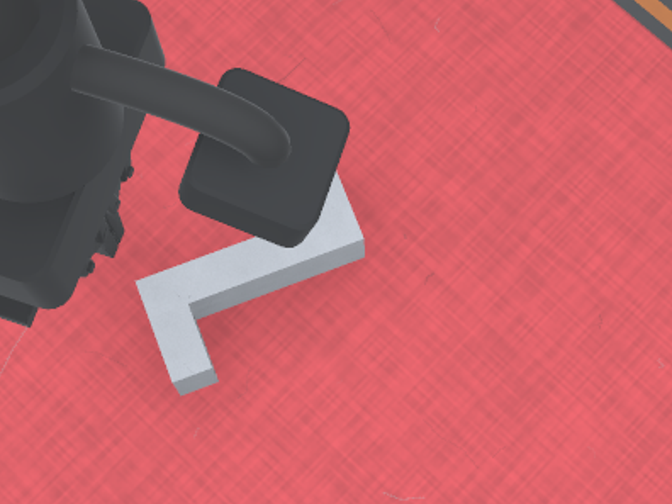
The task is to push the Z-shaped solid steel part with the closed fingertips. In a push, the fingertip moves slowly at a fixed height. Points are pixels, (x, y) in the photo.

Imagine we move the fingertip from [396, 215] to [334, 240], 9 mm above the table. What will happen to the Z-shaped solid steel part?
It slides along with almost no turn.
